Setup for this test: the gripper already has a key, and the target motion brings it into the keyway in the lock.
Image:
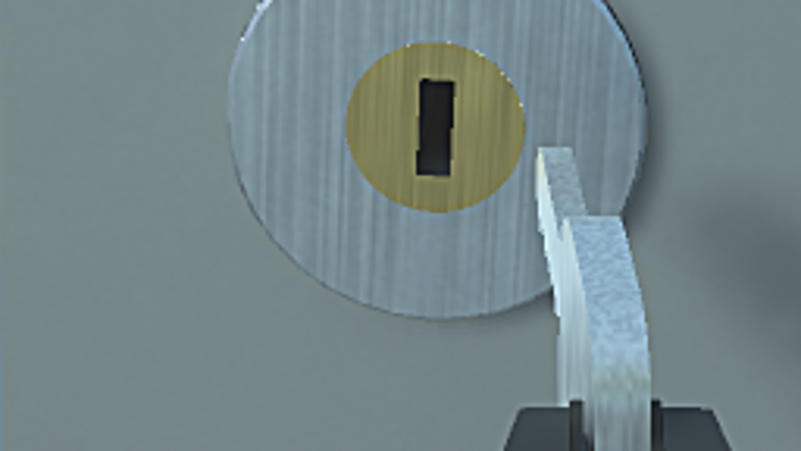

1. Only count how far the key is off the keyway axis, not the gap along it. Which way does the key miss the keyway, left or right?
right

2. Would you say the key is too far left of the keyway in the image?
No

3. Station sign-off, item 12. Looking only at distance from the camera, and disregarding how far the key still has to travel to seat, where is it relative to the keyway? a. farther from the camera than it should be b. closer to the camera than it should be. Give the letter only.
b

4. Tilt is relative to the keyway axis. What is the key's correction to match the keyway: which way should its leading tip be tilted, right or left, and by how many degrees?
Right, 8 degrees

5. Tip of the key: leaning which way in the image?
Left

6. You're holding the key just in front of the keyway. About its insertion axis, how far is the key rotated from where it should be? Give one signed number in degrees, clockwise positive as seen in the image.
-3°

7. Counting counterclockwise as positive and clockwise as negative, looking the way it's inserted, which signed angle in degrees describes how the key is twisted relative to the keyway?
3°

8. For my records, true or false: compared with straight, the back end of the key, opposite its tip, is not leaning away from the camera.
False

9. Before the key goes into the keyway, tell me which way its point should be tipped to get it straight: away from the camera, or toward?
Away

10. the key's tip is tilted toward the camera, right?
yes
